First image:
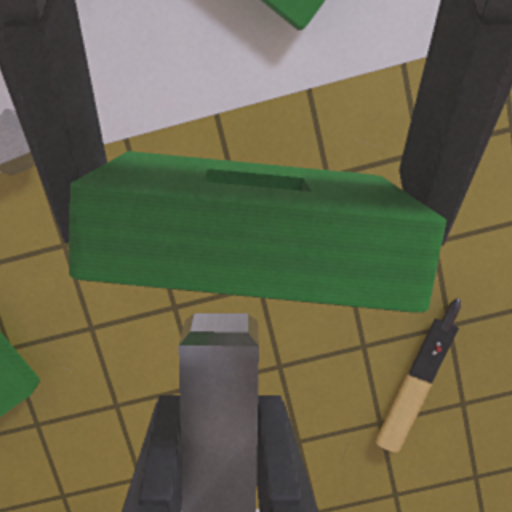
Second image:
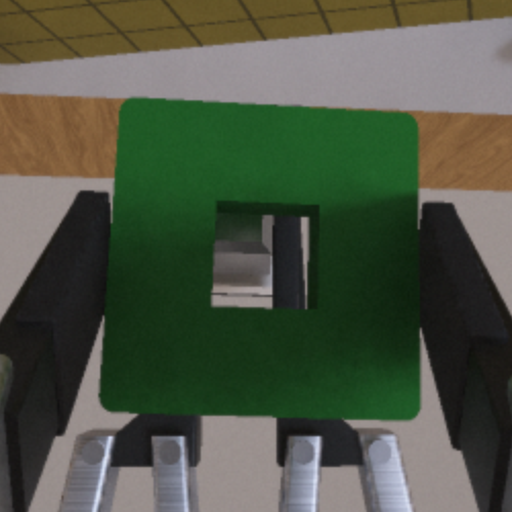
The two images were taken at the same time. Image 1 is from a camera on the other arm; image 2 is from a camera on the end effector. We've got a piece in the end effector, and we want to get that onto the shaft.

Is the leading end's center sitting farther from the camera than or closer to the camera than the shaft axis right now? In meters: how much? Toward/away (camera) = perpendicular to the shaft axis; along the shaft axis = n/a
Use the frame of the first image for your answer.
Closer, 0.0109 m

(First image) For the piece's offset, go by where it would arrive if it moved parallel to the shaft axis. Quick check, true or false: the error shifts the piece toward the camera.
True

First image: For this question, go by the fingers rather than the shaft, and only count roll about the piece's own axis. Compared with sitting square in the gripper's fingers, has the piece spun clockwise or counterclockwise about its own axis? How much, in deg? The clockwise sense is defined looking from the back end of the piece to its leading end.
0°

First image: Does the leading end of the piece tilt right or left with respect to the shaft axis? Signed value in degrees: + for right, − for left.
-5

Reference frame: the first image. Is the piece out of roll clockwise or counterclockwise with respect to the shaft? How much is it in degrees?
0°

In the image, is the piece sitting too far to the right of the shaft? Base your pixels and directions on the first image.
Yes

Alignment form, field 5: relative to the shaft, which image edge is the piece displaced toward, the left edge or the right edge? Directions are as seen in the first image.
Right edge

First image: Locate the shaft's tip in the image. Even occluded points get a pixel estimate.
[220, 322]

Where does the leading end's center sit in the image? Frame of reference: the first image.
[247, 254]

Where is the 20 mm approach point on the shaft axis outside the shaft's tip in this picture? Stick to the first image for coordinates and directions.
[220, 216]

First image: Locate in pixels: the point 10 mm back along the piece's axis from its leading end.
[254, 194]

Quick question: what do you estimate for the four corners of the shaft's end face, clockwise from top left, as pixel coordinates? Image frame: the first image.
[194, 313], [247, 313], [248, 331], [190, 331]

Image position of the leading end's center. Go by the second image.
[259, 262]

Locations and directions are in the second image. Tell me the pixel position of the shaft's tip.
[235, 214]

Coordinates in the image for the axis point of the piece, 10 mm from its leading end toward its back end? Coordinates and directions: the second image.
[265, 256]

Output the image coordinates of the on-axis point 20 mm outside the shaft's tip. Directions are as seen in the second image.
[232, 195]

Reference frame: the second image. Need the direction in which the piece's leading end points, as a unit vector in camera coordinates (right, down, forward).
[-0.09, 0.23, 0.97]

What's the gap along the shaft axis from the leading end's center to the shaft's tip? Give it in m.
0.0156 m

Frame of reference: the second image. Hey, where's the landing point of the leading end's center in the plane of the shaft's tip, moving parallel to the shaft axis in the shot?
[259, 271]

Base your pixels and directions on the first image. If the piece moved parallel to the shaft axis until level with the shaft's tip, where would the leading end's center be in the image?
[246, 342]

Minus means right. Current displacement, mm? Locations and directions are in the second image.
-4.6 mm

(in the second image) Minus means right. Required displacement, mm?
4.6 mm
